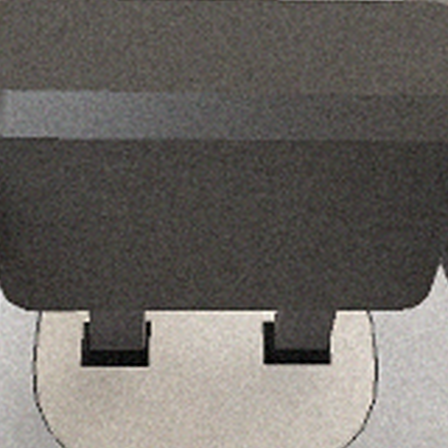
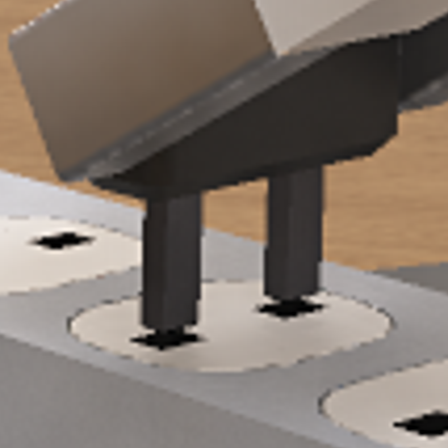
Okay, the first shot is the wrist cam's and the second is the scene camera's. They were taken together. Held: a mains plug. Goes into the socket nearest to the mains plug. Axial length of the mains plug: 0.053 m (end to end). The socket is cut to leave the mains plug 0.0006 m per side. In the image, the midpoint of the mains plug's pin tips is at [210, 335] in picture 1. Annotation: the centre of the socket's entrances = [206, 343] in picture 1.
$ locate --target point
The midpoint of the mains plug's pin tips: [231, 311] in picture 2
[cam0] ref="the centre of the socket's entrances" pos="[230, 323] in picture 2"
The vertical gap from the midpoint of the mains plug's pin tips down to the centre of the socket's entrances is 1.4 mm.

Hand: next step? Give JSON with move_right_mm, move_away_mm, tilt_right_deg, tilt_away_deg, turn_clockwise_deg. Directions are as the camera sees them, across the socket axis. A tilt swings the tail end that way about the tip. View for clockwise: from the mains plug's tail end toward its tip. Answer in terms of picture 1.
{"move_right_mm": -0.4, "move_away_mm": -0.3, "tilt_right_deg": 0, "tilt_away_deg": 0, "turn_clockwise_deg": 0}
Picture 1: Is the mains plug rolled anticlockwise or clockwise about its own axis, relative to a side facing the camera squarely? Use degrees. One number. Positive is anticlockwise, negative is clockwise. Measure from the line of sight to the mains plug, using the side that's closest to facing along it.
5
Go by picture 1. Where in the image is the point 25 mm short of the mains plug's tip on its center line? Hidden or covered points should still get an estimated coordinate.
[219, 222]
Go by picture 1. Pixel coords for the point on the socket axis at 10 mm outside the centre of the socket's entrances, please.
[209, 302]
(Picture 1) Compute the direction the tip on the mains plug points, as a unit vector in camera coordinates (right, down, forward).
[-0.06, 0.67, 0.74]
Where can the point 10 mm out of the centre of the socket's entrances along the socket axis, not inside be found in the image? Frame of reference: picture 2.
[232, 247]
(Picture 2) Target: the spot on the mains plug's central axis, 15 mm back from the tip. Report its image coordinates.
[235, 197]
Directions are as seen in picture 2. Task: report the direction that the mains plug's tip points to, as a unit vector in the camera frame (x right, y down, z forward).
[0.02, 0.97, 0.25]
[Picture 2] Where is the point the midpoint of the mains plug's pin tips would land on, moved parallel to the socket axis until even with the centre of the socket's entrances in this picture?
[231, 322]
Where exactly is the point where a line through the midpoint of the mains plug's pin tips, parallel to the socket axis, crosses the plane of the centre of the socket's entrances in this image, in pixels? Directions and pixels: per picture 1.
[209, 341]
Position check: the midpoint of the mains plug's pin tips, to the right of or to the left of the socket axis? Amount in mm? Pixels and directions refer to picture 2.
0 mm
